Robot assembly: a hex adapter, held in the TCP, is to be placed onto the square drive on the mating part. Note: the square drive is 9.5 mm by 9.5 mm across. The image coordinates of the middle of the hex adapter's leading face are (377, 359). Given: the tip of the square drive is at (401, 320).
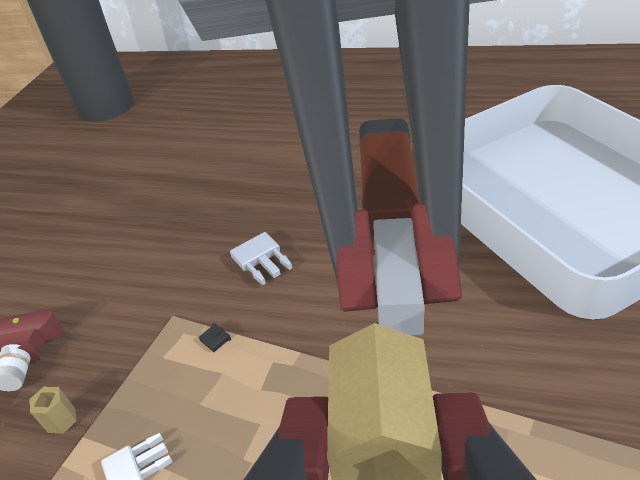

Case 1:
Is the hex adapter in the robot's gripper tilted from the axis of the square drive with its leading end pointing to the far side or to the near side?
far side
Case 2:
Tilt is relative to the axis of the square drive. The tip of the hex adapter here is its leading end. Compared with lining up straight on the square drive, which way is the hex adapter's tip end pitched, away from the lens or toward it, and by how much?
Away from the lens, 3°
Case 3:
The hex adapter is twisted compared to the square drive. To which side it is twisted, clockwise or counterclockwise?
Counterclockwise
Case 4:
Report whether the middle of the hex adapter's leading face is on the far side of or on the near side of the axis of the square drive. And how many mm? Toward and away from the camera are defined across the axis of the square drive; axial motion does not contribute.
near side, 1.4 mm
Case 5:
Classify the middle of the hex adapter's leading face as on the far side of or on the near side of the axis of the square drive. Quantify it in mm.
near side, 1.4 mm
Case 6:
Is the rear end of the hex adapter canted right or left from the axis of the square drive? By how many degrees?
right, 1 degree
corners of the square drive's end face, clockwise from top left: (378, 305), (424, 303), (423, 334), (379, 336)
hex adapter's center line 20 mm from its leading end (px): (383, 449)
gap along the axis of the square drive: 11.4 mm
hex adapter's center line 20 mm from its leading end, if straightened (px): (382, 453)
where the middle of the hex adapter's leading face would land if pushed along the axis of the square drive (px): (375, 317)
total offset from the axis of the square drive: 5.5 mm
